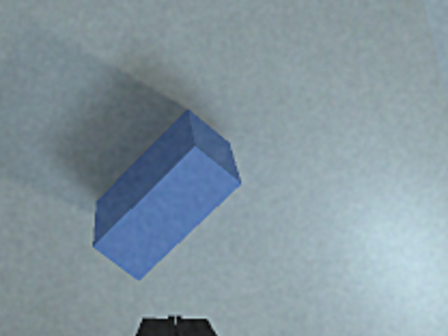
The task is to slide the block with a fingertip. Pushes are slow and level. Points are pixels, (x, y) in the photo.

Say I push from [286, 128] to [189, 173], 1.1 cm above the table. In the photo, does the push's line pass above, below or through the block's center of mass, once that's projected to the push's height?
Through it

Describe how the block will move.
It slides along with almost no turn.
